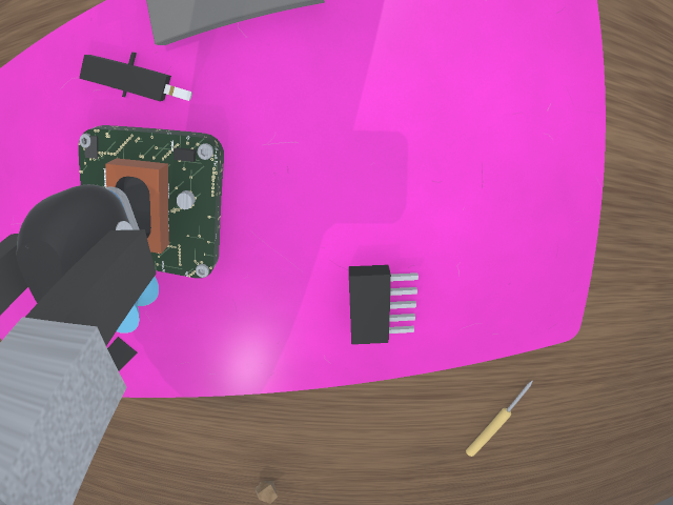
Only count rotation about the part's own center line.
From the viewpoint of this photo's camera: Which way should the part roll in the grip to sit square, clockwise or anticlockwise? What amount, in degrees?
Clockwise, 10°
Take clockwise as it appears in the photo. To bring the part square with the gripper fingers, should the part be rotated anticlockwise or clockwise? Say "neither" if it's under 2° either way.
Clockwise
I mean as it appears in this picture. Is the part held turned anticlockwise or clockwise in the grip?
Anticlockwise
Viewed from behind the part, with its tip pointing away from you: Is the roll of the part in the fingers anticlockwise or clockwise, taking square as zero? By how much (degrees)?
Anticlockwise, 10°
